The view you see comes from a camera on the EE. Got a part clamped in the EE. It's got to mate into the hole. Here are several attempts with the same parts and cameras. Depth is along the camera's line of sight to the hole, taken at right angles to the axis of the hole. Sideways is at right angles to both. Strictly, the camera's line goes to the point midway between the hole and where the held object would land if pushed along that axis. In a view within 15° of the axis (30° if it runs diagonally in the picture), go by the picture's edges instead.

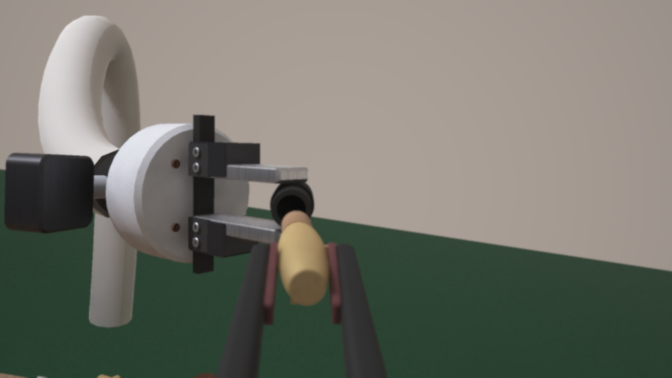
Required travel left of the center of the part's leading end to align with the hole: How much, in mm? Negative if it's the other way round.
2.6
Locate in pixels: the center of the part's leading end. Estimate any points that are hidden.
(296, 225)
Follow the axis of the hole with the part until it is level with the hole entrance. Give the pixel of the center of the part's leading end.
(297, 215)

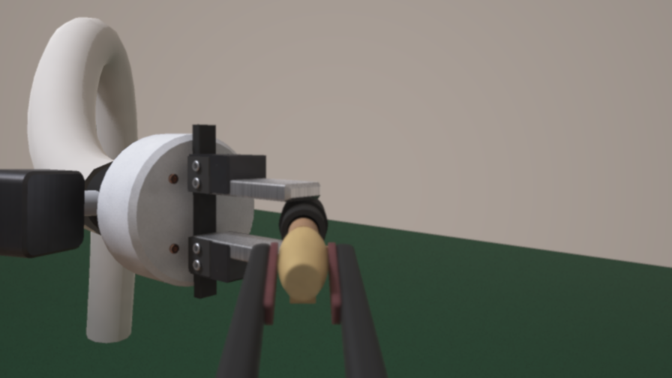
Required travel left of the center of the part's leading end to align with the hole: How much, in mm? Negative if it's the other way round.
0.0
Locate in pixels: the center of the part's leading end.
(303, 232)
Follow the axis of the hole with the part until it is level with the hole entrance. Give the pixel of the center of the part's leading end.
(303, 231)

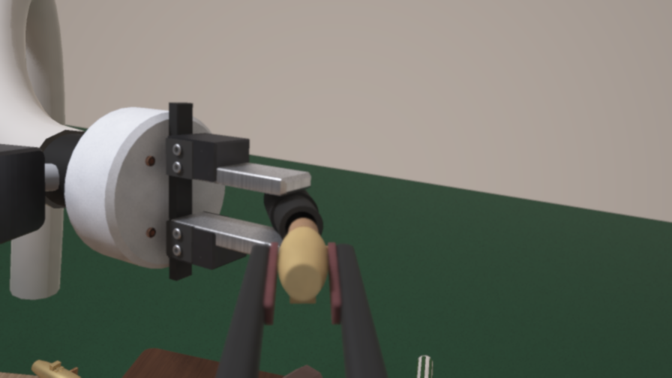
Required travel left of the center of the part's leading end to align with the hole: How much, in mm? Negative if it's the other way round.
-0.4
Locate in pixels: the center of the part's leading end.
(303, 232)
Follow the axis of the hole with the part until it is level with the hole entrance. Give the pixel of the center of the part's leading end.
(301, 228)

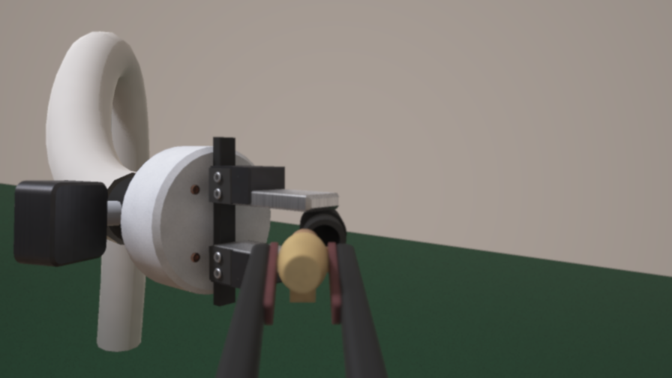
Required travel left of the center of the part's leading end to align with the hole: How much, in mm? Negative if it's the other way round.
-8.1
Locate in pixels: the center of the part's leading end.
(304, 243)
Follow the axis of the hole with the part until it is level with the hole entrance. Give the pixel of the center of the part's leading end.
(304, 239)

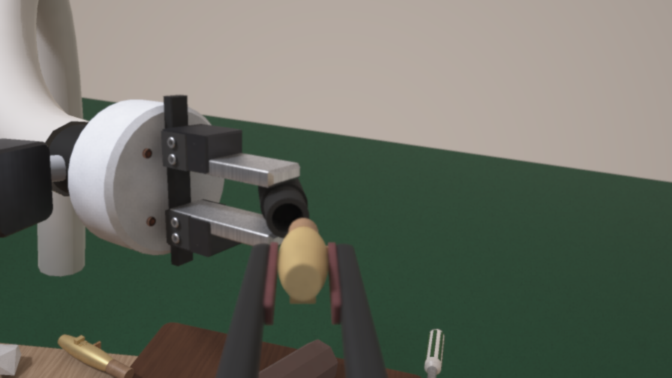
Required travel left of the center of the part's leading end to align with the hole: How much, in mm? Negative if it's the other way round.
4.2
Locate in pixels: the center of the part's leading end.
(303, 232)
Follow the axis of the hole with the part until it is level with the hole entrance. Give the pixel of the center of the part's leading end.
(299, 220)

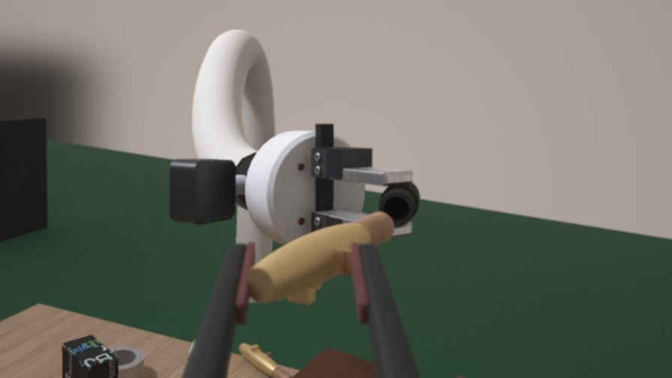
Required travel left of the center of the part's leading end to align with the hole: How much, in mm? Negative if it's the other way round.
-0.7
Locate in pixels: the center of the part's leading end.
(380, 226)
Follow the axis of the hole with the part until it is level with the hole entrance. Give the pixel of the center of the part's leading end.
(394, 201)

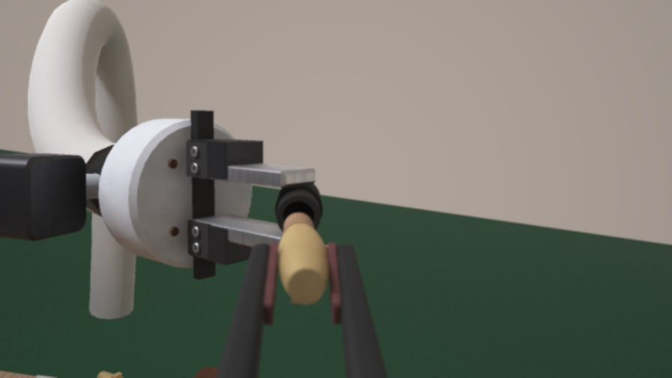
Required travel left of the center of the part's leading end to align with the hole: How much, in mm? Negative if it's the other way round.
0.1
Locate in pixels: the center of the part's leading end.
(298, 227)
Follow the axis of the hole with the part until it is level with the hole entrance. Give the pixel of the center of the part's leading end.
(298, 221)

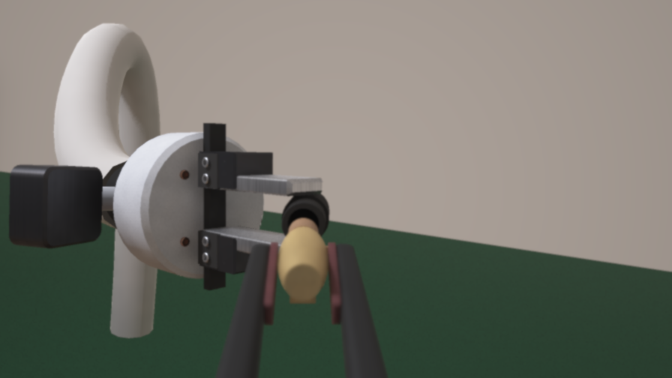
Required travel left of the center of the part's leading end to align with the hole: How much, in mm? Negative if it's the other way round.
0.6
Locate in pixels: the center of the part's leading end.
(303, 232)
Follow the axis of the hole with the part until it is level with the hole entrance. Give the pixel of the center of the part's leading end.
(304, 228)
